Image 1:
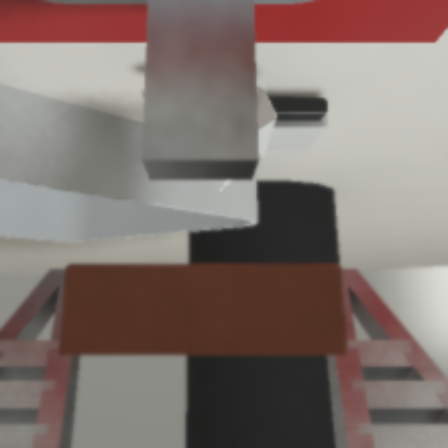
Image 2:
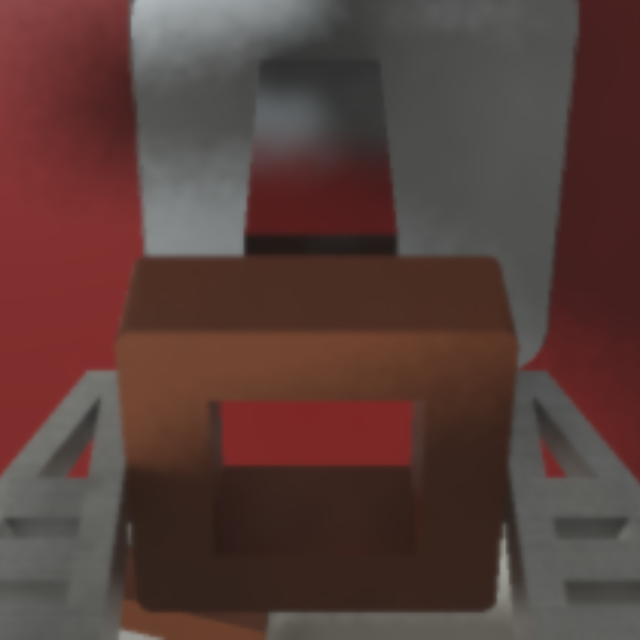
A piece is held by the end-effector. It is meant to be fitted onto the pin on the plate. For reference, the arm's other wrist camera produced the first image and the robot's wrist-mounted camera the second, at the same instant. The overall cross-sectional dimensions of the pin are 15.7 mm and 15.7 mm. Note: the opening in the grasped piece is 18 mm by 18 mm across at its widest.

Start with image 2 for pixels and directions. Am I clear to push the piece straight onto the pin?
Yes. It's lined up and straight, so guide it straight on.
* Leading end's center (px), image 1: (203, 271)
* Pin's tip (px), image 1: (200, 170)
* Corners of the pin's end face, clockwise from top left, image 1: (141, 160), (259, 160), (252, 180), (149, 180)
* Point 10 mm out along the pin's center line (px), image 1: (200, 245)
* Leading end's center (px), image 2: (316, 394)
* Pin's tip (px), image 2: (320, 296)
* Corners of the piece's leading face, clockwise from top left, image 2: (131, 252), (502, 252), (481, 520), (152, 520)
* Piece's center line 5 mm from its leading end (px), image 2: (316, 438)
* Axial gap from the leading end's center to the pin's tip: 13.3 mm
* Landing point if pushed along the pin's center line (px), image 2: (316, 293)
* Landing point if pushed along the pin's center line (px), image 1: (203, 171)
